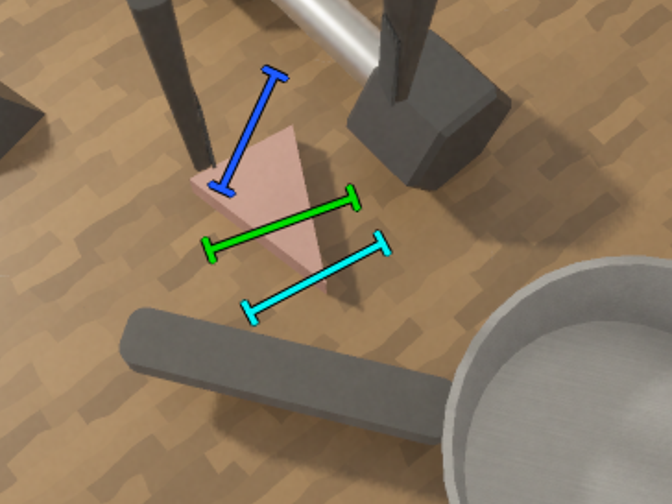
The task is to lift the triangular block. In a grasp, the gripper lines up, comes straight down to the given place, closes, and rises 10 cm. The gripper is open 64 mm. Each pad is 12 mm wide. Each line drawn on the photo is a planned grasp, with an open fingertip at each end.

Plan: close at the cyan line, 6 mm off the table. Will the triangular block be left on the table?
No
